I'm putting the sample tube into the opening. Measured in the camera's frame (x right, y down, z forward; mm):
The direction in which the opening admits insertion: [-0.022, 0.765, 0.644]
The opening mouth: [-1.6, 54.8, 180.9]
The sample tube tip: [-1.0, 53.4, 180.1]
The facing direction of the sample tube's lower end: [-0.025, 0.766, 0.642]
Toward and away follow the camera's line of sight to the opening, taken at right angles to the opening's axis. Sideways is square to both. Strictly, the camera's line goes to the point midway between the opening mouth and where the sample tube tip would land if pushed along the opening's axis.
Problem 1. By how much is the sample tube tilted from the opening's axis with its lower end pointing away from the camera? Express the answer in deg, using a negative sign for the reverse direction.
-0.2
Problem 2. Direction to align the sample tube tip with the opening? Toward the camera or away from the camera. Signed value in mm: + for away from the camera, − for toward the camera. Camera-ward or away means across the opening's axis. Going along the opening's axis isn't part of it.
0
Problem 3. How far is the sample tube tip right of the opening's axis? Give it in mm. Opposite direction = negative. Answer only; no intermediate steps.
1
